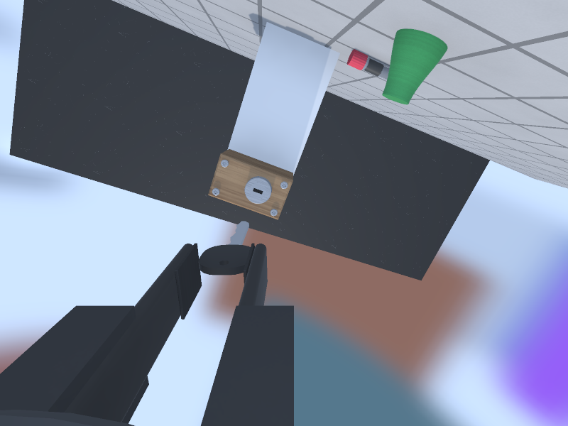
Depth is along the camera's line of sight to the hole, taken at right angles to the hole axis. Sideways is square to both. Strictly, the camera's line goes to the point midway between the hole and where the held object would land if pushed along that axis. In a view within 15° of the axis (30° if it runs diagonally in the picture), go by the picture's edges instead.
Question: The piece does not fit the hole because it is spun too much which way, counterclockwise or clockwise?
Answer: counterclockwise
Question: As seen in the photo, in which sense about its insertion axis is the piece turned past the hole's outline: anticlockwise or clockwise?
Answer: anticlockwise
